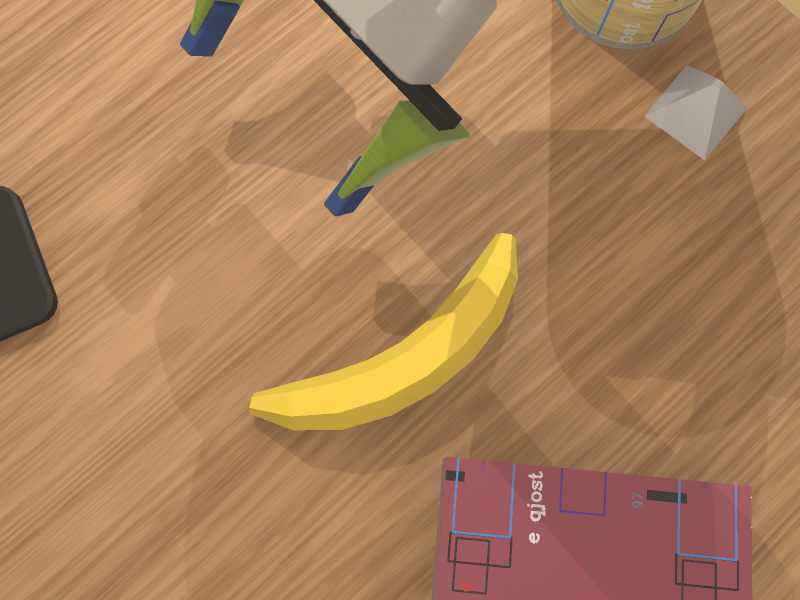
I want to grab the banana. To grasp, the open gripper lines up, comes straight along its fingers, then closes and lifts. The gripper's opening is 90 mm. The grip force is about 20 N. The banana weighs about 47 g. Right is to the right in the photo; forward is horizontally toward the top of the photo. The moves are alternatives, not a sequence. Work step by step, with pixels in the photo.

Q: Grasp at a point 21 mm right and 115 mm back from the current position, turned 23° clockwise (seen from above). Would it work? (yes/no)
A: Open fingertips: [274, 290] and [340, 504]
Their height above the table: 36 mm
Way in: clear.
Between the pads: nothing. They close 12 mm to the side of it.
Answer: no

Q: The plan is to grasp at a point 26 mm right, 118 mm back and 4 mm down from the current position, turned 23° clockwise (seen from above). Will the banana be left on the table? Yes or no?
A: Open fingertips: [288, 298] and [354, 511]
Their height above the table: 32 mm
Way in: clear.
Between the pads: nothing. They close 7 mm to the side of it.
Answer: Yes
